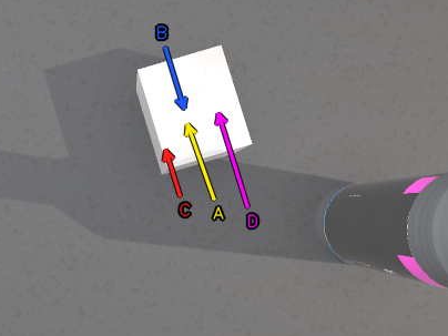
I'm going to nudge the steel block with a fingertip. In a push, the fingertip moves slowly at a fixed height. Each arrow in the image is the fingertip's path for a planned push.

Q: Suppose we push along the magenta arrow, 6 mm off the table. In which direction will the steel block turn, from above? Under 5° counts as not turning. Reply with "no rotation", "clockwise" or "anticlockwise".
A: anticlockwise
